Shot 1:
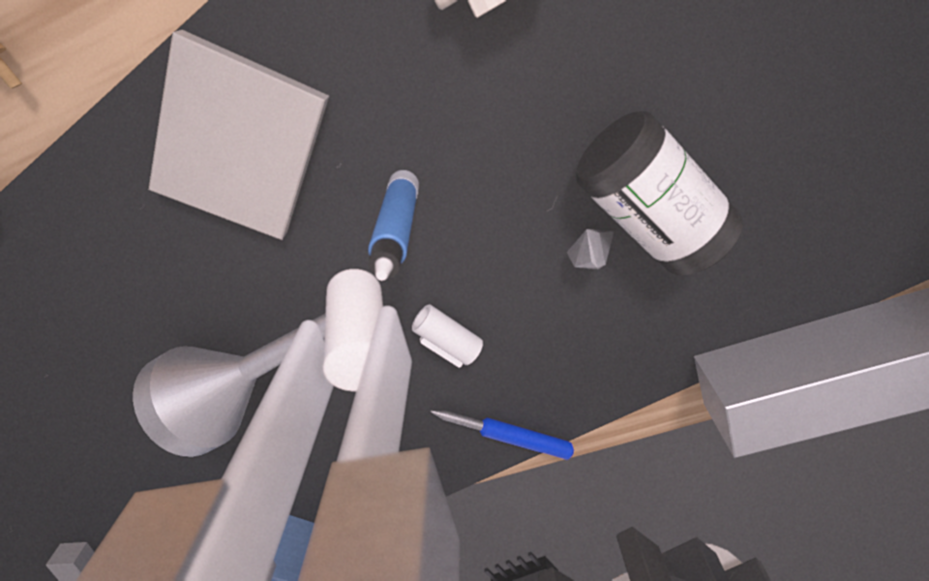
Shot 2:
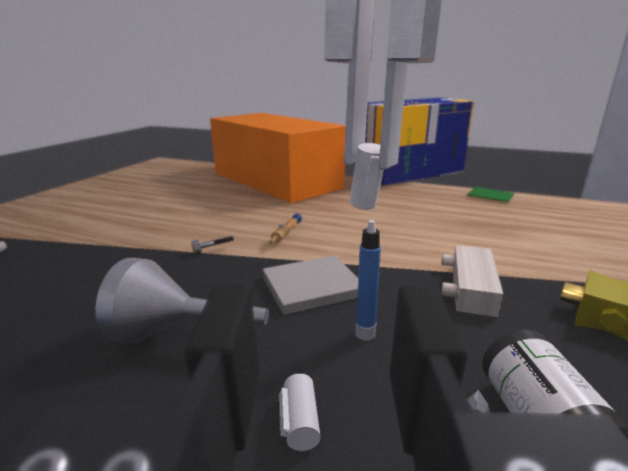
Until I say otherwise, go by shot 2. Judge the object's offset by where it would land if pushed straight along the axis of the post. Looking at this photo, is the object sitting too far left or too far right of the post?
It's sitting too far left.
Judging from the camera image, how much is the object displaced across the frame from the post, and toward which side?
5.0 mm toward the left
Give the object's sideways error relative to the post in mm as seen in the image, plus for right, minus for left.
-5.0 mm
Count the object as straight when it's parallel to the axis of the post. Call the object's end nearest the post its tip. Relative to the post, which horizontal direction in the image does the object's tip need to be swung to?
Right
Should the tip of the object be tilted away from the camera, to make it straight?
No
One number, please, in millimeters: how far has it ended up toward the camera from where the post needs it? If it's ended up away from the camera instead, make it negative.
-3.5 mm
